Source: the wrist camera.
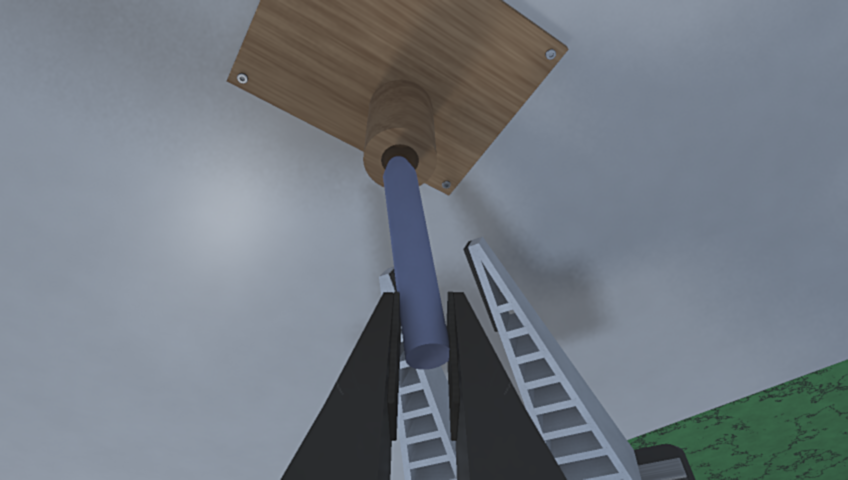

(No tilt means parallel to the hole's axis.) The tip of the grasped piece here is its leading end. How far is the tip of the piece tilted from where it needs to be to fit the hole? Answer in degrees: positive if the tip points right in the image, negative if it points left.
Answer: -6°
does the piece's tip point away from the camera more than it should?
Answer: no
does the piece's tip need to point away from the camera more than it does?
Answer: yes
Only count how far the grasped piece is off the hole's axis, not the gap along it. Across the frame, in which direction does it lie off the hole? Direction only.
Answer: left
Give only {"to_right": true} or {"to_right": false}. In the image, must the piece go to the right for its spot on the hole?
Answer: {"to_right": true}
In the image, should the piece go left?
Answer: No
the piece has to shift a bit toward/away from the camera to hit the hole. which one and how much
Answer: toward, 0.7 mm
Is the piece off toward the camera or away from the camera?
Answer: away from the camera
